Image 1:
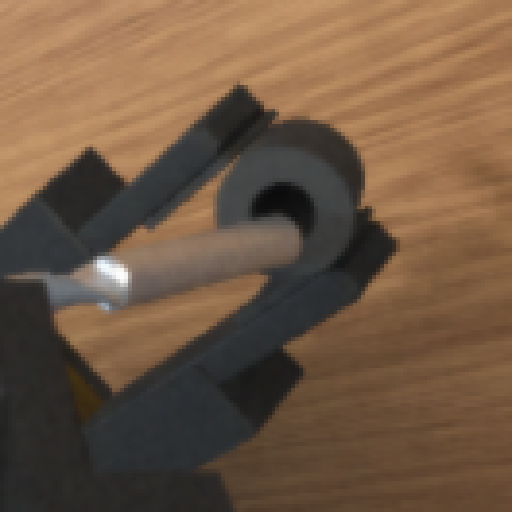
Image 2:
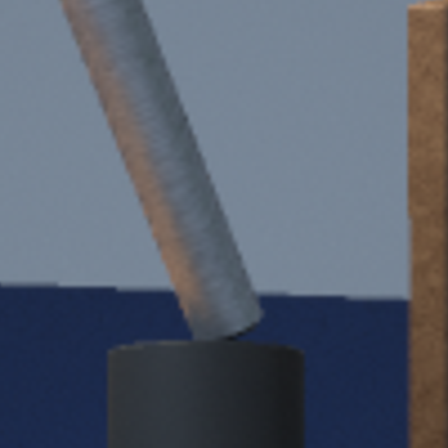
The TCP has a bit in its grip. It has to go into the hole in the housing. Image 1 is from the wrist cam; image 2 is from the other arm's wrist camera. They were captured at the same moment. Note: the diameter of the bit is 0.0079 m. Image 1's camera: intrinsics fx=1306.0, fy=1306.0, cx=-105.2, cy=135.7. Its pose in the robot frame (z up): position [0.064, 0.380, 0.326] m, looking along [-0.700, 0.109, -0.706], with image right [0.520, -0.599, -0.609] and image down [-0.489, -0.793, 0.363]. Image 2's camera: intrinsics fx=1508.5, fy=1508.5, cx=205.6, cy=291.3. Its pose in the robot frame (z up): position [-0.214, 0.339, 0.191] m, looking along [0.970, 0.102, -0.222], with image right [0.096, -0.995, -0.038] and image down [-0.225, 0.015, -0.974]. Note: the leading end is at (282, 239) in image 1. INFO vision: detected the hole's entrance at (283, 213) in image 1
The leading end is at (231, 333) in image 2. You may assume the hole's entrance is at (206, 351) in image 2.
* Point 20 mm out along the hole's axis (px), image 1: (269, 243)
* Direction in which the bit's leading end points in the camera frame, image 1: [0.79, -0.11, 0.61]
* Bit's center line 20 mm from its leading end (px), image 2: (164, 161)
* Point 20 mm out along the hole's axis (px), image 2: (206, 173)
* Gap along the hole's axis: 1.7 mm
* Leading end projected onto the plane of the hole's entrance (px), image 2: (231, 348)
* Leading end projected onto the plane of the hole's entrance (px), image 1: (283, 236)
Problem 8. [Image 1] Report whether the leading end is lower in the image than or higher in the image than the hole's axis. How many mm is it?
3.7 mm lower
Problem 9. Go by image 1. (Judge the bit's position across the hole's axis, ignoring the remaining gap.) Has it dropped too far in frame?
Yes
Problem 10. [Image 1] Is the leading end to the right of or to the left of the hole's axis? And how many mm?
0.2 mm right
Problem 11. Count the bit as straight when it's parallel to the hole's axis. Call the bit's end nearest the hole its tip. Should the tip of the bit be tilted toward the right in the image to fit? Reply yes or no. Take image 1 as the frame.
no
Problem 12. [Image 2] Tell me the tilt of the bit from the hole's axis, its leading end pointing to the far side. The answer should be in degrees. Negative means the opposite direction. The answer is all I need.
22
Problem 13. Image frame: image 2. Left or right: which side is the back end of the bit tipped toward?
Left
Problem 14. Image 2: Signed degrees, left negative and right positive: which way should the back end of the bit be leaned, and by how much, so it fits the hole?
+21°
